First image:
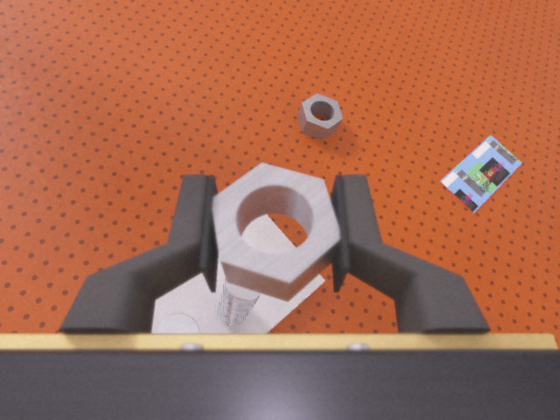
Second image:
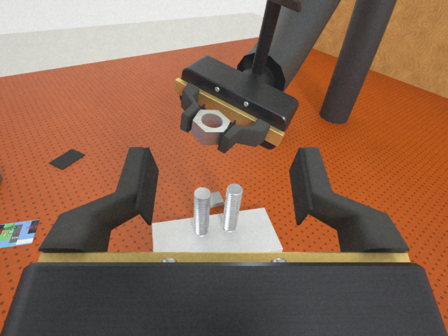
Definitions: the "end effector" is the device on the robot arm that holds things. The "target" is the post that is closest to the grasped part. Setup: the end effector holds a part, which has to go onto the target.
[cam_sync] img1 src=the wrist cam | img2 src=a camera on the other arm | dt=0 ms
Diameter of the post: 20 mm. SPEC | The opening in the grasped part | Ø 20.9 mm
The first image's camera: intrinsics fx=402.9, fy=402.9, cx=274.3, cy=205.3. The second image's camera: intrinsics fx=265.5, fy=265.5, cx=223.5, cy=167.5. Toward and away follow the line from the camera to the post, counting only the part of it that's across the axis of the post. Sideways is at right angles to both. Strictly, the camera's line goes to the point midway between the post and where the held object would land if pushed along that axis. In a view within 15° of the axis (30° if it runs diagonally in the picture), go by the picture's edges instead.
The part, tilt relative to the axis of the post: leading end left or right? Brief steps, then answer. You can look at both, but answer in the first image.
Leading end at (274, 243)
10 mm back along its center line: (274, 229)
If it were straight, that would be at (281, 231)
The difference has a component of 6.6 px left
At about 3.53 px/mm, that's 6.6 / 3.53 = 1.9 mm
Its top leans asin(1.9 / 10) = 11° that way, so its leading end points right
Final answer: right
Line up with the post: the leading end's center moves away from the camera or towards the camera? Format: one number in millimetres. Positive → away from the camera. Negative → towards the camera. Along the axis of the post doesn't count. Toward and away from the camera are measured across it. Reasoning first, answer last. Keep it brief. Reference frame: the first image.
The first image: leading end at (274, 243), post at (245, 280)
The second image: leading end at (209, 133), post at (202, 192)
Let g be the gap along the axis, d the offset away from the first image's camera, and s the offset to the right in the first image
s ≈ 4.1 mm
In the first image it looks 13.5 mm out along the axis: 0.29 g + 0.96 d - 0.03 s = 13.5
In the second image it looks 58.7 mm out along the axis: 0.69 g - 0.44 d + 0.57 s = 58.7
Solving: g = 76.1 mm, d = -8.8 mm
Final answer: 8.8
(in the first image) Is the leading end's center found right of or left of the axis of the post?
right
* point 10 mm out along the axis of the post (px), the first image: (248, 274)
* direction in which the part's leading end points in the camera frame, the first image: [0.00, 0.49, 0.87]
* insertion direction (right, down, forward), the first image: [-0.18, 0.43, 0.88]
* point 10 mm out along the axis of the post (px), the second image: (202, 186)
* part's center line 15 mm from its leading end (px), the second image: (211, 122)
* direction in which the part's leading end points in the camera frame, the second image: [-0.21, 0.64, 0.74]
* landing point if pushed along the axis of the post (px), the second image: (206, 187)
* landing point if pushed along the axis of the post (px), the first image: (246, 300)
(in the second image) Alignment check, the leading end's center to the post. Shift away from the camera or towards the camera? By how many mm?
towards, 8.5 mm
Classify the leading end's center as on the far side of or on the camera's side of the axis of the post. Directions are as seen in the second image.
far side
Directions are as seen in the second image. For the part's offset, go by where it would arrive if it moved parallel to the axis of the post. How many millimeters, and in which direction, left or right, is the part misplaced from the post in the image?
4.2 mm, right
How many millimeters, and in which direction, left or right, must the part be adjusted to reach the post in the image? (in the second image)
4.2 mm, left
